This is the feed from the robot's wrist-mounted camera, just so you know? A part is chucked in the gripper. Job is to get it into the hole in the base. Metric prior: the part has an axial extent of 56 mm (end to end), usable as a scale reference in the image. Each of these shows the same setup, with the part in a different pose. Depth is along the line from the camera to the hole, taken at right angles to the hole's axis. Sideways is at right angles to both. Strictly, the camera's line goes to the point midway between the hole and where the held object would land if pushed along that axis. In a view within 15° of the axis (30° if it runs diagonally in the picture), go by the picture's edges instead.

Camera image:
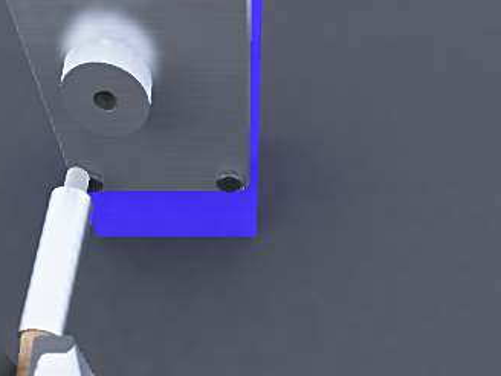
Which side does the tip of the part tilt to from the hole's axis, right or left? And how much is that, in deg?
3.1° right
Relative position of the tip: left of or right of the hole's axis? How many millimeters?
3 mm left
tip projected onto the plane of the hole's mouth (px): (89, 99)
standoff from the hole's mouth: 21 mm

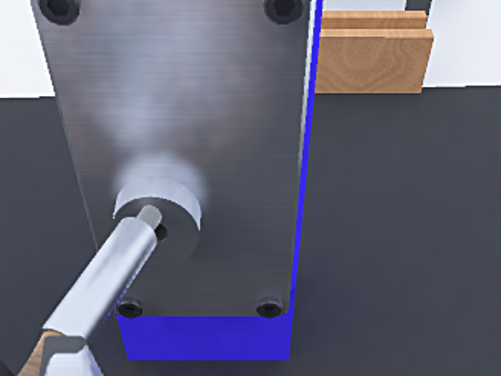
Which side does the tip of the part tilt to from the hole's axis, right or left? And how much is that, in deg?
19.5° right
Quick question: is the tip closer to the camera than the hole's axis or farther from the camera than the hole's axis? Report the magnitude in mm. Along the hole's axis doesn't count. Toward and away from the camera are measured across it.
6 mm closer
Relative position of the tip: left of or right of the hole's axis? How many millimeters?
1 mm left
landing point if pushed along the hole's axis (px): (152, 210)
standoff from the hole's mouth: 1 mm

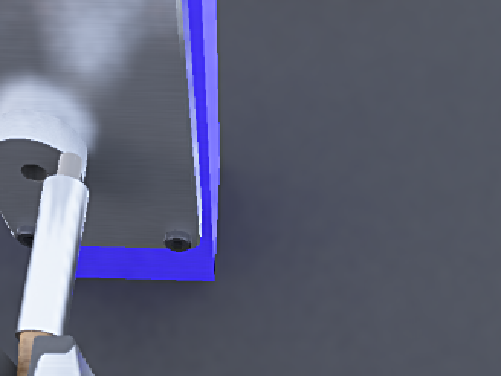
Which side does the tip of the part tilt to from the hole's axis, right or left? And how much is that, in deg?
0.6° right
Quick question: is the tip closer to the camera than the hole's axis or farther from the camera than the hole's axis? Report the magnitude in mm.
7 mm closer
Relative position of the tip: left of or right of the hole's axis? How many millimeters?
6 mm right
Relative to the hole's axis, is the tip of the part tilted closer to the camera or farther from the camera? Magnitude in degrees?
2.6° closer
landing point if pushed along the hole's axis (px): (71, 158)
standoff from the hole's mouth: 0 mm

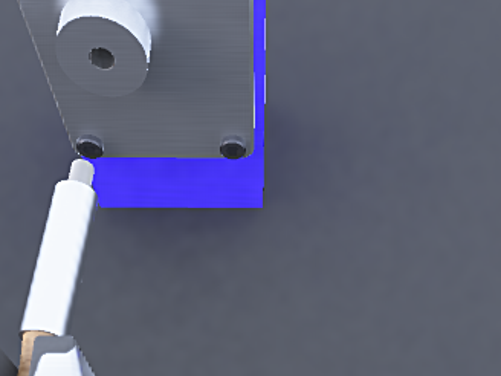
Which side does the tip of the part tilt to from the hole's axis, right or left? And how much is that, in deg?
2.8° right
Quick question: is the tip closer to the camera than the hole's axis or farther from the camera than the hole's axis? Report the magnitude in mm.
4 mm farther
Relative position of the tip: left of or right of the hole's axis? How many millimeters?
0 mm
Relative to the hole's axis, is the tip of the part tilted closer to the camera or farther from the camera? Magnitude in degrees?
2.0° closer
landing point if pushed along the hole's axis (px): (98, 72)
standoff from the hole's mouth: 26 mm

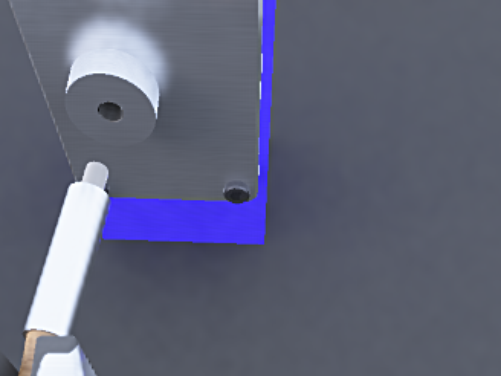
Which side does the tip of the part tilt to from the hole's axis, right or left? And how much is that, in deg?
5.2° right
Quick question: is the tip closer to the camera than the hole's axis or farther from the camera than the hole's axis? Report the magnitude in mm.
2 mm closer
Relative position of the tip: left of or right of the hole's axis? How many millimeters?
1 mm left
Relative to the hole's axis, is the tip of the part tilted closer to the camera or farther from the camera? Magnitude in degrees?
2.4° closer
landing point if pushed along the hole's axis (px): (108, 105)
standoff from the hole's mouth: 17 mm

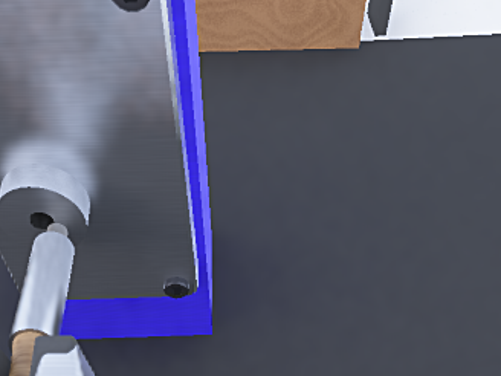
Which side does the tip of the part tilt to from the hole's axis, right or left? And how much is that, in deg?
1.5° right
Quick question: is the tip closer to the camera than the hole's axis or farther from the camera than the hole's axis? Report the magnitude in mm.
1 mm farther
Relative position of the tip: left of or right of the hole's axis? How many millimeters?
4 mm right
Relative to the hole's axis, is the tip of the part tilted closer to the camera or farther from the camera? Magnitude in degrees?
13.9° farther
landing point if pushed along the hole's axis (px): (58, 229)
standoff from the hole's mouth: 1 mm

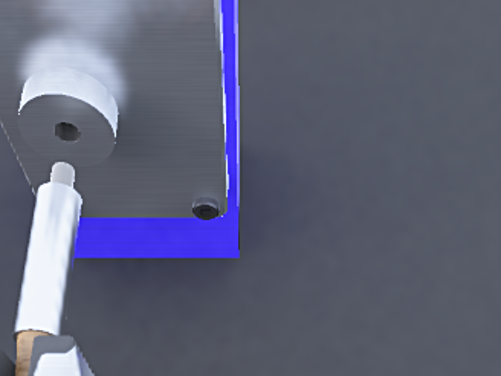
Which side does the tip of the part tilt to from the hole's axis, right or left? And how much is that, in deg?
0.1° right
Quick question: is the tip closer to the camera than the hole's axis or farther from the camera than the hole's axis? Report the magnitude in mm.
1 mm farther
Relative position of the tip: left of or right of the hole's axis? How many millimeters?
0 mm
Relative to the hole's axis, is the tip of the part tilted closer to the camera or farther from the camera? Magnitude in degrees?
0.2° farther
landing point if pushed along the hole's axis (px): (68, 138)
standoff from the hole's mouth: 8 mm

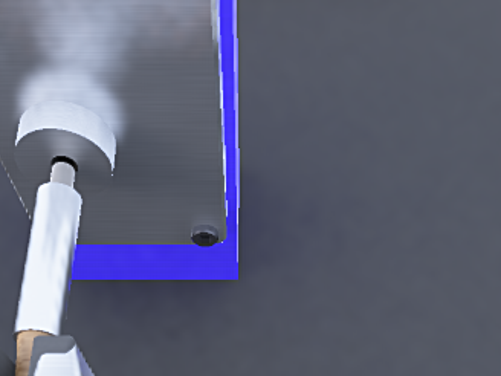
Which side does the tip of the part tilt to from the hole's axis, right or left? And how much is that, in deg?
0.0°
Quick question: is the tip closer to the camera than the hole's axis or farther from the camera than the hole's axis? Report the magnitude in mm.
0 mm
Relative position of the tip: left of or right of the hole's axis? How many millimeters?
0 mm
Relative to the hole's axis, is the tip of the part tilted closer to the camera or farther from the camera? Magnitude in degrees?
0.0°
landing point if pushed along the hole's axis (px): (64, 165)
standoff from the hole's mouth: 1 mm
